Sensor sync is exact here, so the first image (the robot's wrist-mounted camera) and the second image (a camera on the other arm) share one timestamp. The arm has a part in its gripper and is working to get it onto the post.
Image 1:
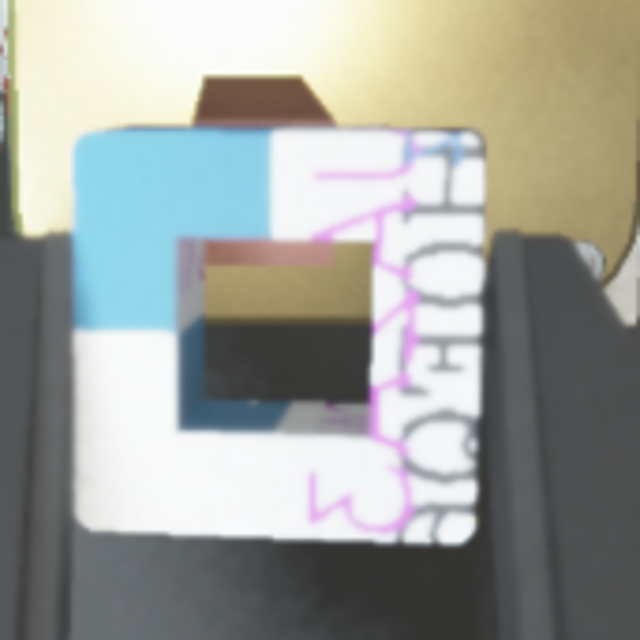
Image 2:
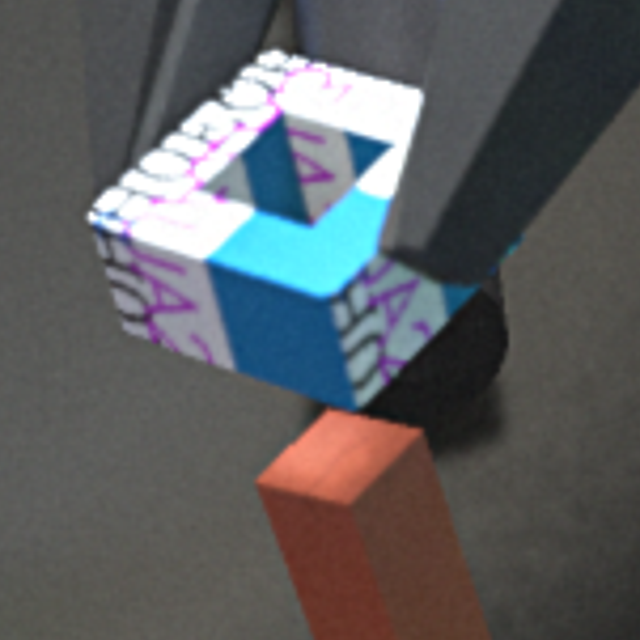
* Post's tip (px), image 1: (263,193)
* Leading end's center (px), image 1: (295,312)
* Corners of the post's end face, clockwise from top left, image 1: (190,120), (336,120), (334,265), (191,265)
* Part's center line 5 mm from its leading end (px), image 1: (284,324)
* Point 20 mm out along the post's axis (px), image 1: (270,237)
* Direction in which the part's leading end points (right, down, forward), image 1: [0.13, -0.18, 0.97]
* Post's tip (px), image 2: (338,456)
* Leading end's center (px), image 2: (326,285)
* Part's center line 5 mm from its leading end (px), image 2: (311,226)
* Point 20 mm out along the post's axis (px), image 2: (252,210)
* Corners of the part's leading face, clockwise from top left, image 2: (119,334), (298,166), (531,236), (357,417)
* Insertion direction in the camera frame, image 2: [0.23, 0.78, 0.59]
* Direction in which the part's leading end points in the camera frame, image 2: [0.13, 0.72, 0.68]
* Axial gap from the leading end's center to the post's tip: 10.4 mm
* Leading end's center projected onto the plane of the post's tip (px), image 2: (367,407)
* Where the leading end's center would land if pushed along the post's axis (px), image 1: (289,283)
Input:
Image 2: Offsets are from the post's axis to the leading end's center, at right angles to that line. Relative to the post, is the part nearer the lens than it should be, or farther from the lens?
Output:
Farther
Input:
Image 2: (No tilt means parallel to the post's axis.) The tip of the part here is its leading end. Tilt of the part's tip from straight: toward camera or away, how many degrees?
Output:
Away, 8°
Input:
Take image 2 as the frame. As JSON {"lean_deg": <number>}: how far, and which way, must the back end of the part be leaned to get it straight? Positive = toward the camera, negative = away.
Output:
{"lean_deg": -8}
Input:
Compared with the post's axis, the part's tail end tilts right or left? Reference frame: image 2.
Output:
Right
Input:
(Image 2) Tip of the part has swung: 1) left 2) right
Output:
1
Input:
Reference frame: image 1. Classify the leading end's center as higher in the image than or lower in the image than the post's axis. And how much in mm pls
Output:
Lower, 5.4 mm
